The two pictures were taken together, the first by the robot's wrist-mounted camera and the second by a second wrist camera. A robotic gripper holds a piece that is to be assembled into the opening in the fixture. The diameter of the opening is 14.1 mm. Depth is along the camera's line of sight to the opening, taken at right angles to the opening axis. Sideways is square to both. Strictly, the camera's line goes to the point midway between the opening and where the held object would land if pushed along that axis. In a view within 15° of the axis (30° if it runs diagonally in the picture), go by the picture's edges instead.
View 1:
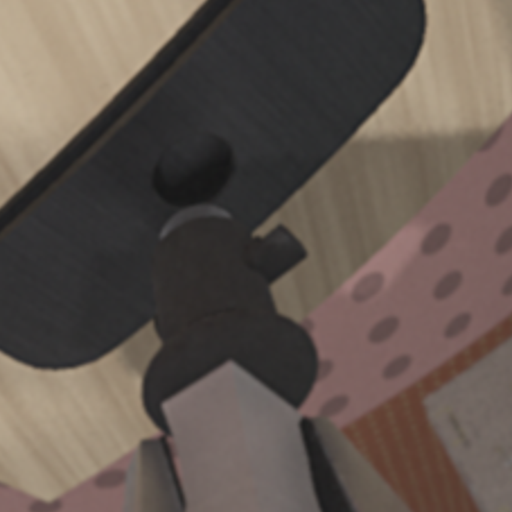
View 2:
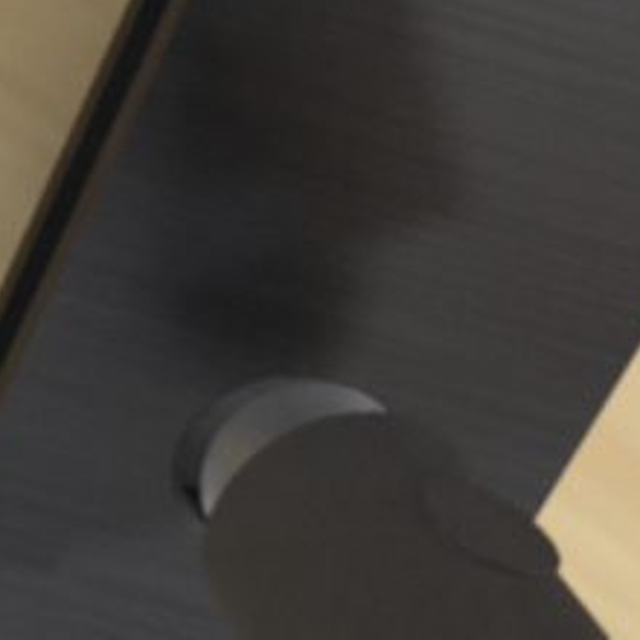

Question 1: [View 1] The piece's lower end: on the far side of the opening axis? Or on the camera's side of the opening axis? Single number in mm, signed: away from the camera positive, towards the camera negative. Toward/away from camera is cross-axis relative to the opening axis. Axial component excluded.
+5.5
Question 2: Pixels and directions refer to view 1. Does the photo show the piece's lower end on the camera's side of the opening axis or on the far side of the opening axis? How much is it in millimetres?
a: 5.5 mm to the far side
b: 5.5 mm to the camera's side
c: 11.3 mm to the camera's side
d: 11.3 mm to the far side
a
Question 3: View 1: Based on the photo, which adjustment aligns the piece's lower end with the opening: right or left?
right
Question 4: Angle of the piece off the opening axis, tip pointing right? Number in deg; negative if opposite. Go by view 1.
+8
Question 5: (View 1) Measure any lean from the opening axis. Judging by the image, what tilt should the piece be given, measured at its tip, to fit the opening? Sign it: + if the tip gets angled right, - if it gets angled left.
-8°
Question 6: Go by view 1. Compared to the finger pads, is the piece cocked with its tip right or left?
right
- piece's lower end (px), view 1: (197, 234)
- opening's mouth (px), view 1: (194, 173)
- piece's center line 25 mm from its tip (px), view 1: (223, 348)
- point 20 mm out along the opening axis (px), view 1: (237, 250)
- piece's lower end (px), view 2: (297, 466)
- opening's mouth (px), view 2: (289, 470)
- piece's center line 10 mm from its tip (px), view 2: (374, 583)
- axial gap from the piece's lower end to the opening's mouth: 7.2 mm
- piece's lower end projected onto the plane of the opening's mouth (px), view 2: (266, 386)
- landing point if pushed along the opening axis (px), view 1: (184, 208)
